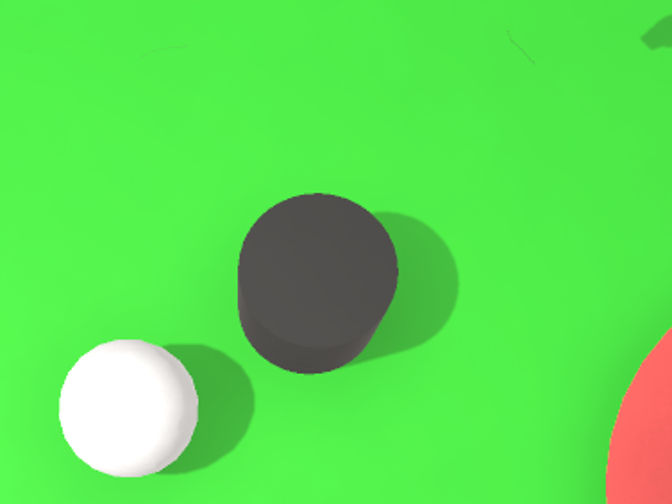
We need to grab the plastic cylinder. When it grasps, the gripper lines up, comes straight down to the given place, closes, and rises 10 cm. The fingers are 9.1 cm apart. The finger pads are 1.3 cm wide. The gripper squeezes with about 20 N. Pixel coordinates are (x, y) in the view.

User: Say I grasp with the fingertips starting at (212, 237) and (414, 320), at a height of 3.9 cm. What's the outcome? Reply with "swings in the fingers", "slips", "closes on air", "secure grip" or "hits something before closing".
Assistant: secure grip
